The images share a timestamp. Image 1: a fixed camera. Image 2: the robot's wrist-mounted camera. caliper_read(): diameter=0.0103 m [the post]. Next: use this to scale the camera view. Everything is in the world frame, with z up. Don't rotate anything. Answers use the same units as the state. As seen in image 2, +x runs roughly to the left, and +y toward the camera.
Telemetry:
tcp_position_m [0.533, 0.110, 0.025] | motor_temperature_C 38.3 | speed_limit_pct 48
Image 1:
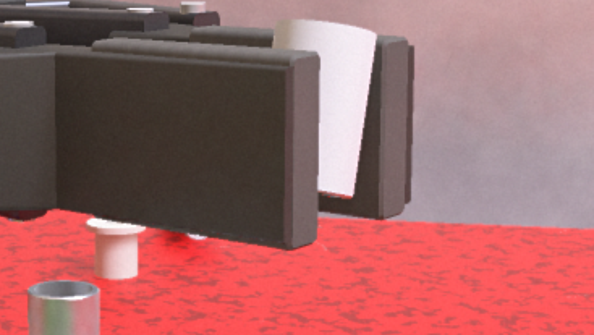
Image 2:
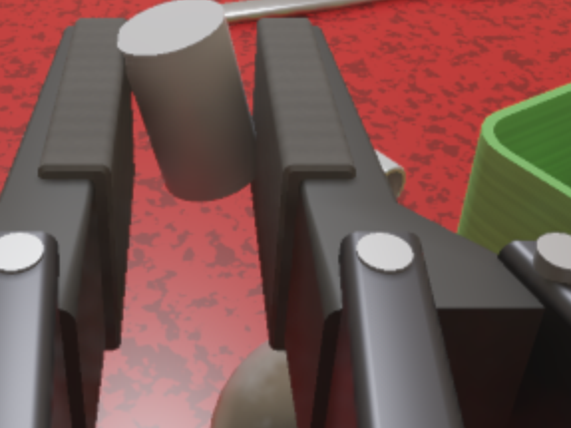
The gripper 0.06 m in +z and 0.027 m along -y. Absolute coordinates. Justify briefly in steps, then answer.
Now at [0.533, 0.110, 0.025]
Move by [0.000, -0.027, 0.060]
x: 0.533 + 0.000 = 0.533
y: 0.110 - 0.027 = 0.083
z: 0.025 + 0.060 = 0.085
=> [0.533, 0.083, 0.085]

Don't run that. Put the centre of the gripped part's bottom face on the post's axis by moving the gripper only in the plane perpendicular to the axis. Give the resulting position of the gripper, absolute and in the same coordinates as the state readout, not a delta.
[0.506, 0.132, 0.025]

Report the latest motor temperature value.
38.3 C
